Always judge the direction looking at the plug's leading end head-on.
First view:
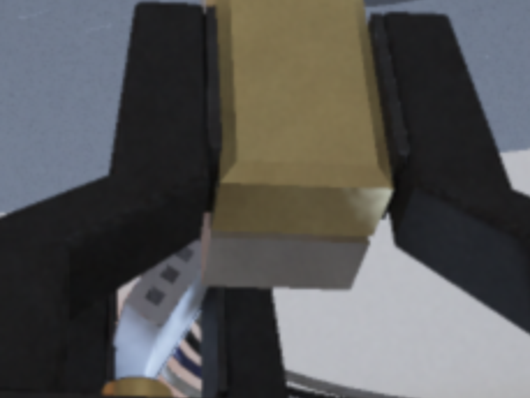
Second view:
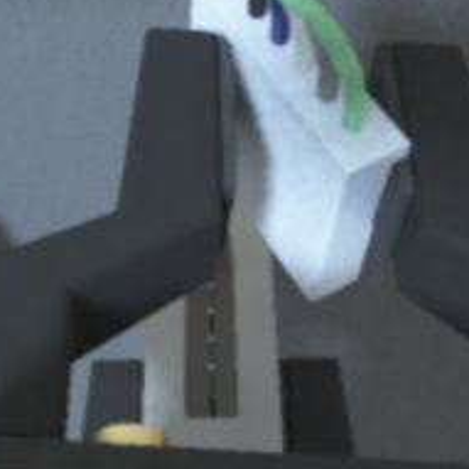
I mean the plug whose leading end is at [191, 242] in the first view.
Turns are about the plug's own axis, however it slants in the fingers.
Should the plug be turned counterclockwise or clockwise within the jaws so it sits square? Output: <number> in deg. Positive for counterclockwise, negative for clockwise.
31

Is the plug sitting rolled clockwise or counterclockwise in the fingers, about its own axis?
clockwise
